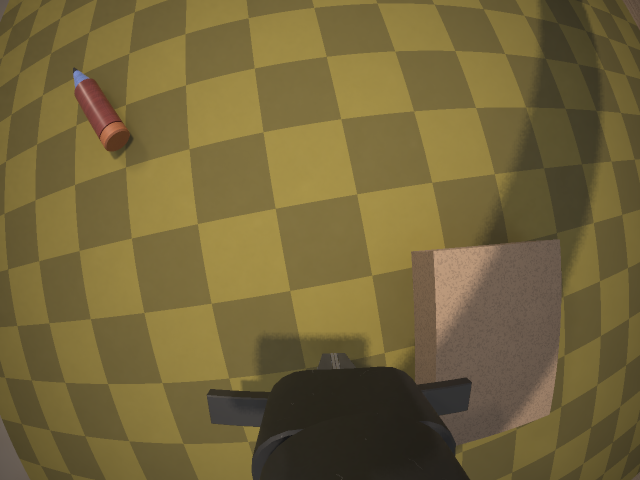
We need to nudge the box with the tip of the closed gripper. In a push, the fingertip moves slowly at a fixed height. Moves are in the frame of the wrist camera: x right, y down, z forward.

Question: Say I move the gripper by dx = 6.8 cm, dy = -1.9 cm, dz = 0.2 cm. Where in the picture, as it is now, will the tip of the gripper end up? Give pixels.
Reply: [456, 316]

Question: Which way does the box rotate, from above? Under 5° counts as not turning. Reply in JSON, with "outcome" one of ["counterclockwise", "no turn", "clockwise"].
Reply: {"outcome": "clockwise"}
